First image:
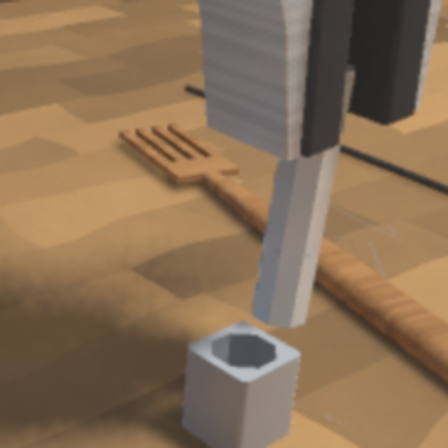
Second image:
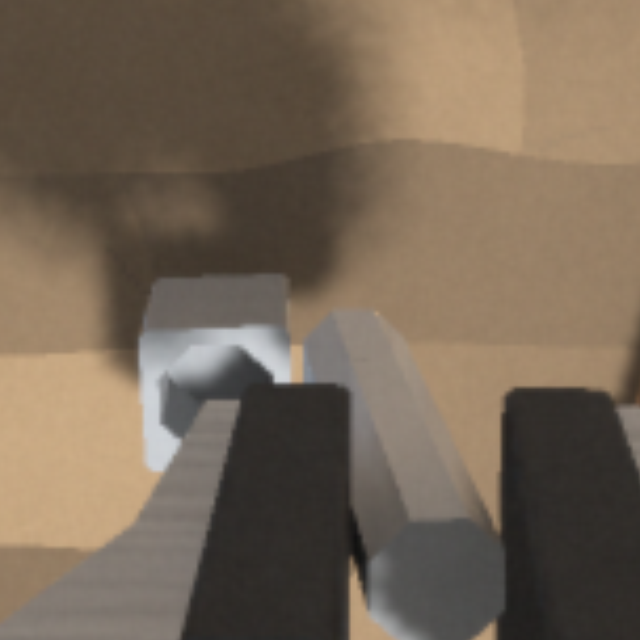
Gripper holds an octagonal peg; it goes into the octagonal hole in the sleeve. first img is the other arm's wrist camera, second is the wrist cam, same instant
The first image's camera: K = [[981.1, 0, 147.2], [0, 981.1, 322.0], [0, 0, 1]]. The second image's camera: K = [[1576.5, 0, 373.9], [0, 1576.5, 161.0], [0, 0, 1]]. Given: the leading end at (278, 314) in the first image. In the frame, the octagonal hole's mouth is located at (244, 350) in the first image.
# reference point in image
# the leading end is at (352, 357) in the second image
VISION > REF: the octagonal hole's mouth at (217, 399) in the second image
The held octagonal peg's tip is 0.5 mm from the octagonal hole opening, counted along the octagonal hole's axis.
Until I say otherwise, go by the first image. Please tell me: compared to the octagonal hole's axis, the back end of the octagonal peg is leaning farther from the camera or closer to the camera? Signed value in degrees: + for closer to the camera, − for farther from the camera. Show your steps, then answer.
Leading end at (278, 314)
20 mm back along its center line: (297, 208)
If it were straight, that would be at (291, 210)
The difference has a component of 3.2 px farther from the camera
At about 2.44 px/mm, that's 3.2 / 2.44 = 1.3 mm
Its back end leans asin(1.3 / 20) = 4° that way, so its leading end points closer to the camera
Answer: -4
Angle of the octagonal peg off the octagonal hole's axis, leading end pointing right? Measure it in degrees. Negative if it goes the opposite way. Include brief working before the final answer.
Leading end at (278, 314)
20 mm back along its center line: (297, 208)
If it were straight, that would be at (291, 210)
The difference has a component of 6.3 px right
At about 6.07 px/mm, that's 6.3 / 6.07 = 1.0 mm
Its back end leans asin(1.0 / 20) = 3° that way, so its leading end points left
Answer: -3
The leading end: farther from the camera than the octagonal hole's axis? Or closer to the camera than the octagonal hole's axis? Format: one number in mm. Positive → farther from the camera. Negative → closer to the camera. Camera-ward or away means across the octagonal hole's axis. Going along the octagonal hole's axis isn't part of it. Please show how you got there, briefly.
The first image: leading end at (278, 314), octagonal hole at (244, 350)
The second image: leading end at (352, 357), octagonal hole at (217, 399)
Let g be the gap along the axis, d the offset away from the first image's camera, and s the offset to the right in the first image
s ≈ 5.1 mm
In the first image it looks 6.9 mm out along the axis: 0.85 g + 0.53 d - 0.01 s = 6.9
In the second image it looks -5.0 mm out along the axis: 0.37 g - 0.68 d + 0.63 s = -5.0
Solving: g = 0.5 mm, d = 12.3 mm
Answer: 12.3
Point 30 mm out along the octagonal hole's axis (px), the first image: (262, 182)
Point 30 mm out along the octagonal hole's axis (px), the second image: (201, 549)
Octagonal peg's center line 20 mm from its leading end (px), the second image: (384, 441)
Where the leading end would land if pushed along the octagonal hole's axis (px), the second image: (352, 355)
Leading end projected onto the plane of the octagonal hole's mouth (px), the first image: (277, 317)
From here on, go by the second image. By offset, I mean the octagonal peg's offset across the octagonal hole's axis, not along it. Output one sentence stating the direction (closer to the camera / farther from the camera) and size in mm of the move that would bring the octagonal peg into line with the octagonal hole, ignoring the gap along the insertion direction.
Move it 4.1 mm farther from the camera.
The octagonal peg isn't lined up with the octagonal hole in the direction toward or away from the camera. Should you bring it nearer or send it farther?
Farther
